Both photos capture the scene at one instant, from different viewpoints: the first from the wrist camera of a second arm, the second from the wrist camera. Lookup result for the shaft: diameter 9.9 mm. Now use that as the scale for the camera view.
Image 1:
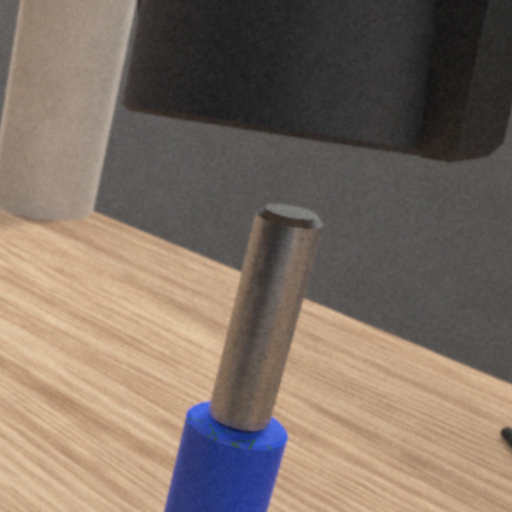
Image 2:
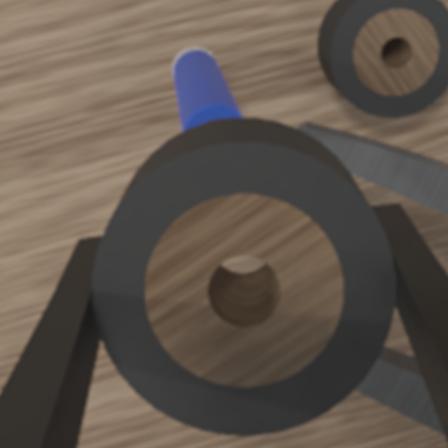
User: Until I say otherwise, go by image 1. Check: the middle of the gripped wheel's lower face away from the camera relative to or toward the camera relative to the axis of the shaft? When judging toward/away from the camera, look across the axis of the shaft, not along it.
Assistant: Toward

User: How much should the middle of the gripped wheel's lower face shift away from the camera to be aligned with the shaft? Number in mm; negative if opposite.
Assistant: +3

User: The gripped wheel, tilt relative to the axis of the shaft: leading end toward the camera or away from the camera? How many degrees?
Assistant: 9 degrees toward

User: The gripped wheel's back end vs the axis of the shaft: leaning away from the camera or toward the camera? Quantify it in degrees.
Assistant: 9 degrees away

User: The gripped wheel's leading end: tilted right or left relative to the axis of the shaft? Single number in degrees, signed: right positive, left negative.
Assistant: +1
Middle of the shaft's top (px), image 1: [291, 211]
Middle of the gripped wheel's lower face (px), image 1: [286, 134]
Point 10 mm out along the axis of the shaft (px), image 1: [308, 145]
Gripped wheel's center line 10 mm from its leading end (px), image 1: [302, 62]
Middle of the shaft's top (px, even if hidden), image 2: [233, 192]
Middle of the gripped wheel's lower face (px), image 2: [242, 242]
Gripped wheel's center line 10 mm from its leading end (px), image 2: [243, 266]
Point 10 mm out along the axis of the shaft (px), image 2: [240, 214]
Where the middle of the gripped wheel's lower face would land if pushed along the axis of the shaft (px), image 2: [234, 215]
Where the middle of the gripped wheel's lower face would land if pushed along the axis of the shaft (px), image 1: [267, 212]
